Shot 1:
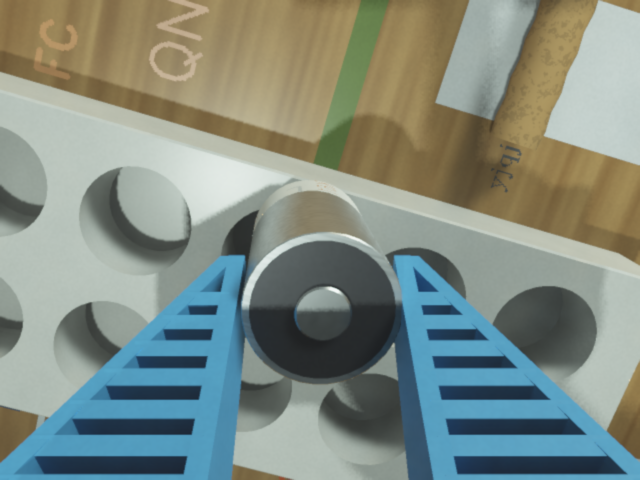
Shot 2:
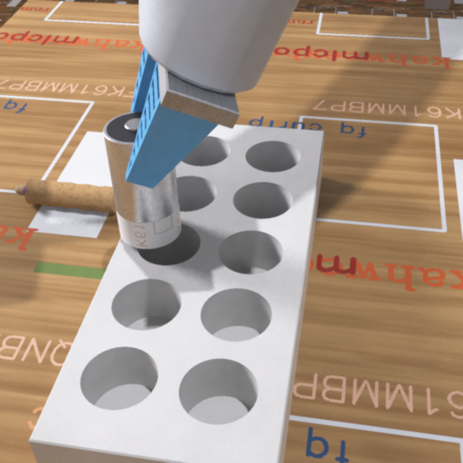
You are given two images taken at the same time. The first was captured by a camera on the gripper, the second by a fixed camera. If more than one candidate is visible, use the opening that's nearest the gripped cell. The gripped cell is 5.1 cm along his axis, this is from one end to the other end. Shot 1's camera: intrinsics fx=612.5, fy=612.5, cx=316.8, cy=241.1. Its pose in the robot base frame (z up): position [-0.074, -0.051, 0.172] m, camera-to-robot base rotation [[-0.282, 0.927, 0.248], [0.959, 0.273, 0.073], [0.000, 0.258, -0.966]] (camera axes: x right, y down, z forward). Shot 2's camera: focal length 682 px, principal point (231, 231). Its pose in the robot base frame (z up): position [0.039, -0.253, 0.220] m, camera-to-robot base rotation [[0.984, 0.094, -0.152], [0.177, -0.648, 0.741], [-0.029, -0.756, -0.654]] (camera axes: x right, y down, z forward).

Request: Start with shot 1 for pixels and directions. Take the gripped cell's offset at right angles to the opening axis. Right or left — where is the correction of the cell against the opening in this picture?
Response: Left
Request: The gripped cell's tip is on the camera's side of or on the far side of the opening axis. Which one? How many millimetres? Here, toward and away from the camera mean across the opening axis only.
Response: 8.3 mm to the camera's side
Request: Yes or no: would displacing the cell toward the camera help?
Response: No
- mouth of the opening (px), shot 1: (275, 261)
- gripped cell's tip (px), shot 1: (308, 234)
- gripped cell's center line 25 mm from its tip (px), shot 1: (314, 265)
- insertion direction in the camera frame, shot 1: [0.00, -0.26, 0.97]
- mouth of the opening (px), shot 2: (168, 243)
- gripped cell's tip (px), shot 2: (150, 230)
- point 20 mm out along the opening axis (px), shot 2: (164, 206)
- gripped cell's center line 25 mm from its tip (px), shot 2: (144, 181)
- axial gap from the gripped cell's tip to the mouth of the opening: 1.2 mm
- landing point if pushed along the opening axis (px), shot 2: (151, 232)
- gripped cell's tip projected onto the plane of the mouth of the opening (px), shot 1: (308, 232)
